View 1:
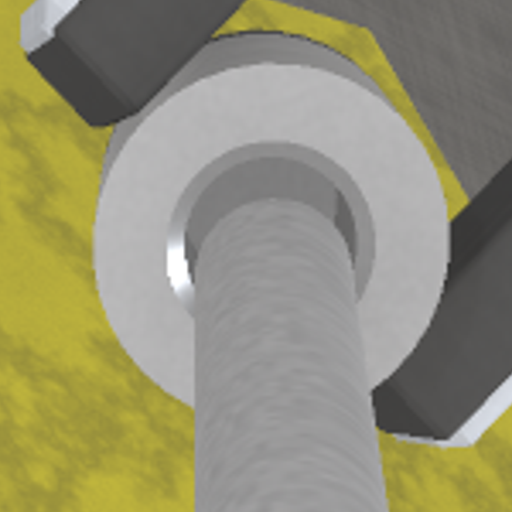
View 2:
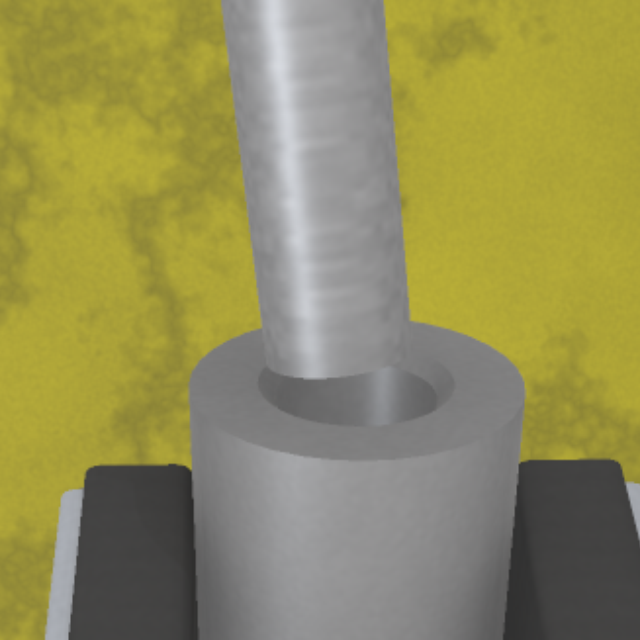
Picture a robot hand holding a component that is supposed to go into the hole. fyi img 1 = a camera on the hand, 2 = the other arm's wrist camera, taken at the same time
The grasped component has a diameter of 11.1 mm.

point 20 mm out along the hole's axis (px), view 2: (363, 116)
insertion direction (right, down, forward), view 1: [0.03, -0.37, 0.93]
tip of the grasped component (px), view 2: (339, 354)
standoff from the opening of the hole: 1.8 mm
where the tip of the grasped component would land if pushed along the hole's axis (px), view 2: (338, 376)
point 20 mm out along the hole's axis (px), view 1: (283, 298)
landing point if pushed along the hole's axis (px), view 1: (272, 271)
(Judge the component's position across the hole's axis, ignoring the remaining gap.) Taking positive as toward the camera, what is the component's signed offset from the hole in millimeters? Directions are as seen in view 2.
-0.9 mm
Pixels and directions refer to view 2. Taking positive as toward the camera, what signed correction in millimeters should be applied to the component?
+0.9 mm
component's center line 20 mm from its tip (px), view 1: (281, 381)
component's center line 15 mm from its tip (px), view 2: (318, 153)
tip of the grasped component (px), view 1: (273, 275)
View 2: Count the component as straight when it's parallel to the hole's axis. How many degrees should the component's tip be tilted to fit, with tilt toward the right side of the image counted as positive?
-7°
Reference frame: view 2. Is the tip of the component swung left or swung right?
It's swung right.
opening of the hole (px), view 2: (355, 381)
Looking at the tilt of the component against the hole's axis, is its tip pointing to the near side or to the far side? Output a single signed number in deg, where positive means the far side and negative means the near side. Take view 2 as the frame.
-7
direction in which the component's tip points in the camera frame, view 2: [0.13, 0.90, 0.41]
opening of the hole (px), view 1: (270, 248)
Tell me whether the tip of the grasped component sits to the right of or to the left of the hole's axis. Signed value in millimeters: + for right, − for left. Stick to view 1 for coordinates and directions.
0.1
